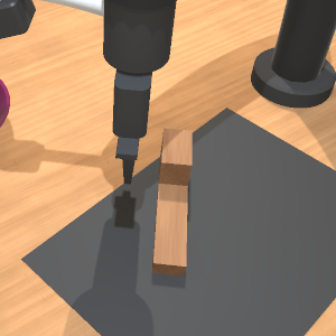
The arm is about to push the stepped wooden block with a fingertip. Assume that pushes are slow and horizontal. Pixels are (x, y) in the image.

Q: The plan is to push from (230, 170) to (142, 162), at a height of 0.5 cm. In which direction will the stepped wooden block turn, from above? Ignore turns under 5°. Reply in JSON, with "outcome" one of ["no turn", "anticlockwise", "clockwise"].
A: {"outcome": "anticlockwise"}
